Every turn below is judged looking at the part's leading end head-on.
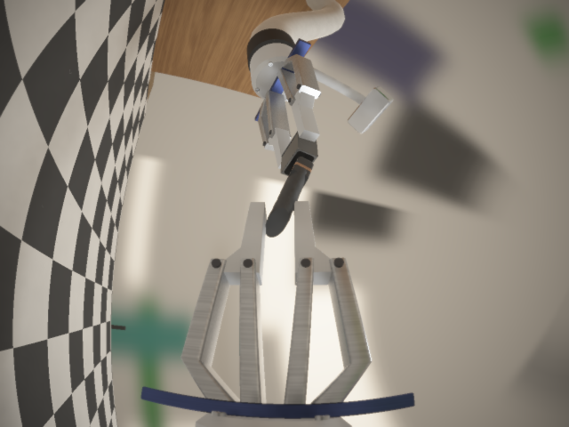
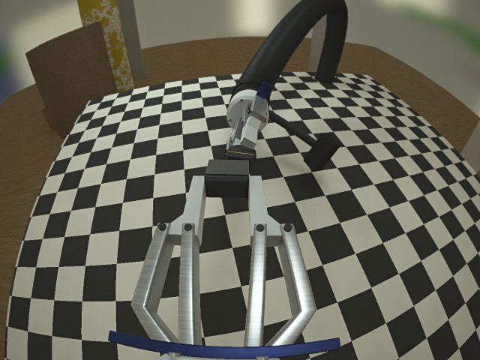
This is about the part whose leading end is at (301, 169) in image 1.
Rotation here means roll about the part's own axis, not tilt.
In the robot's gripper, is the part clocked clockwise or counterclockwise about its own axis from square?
Counterclockwise

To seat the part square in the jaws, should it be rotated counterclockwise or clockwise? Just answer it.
Clockwise
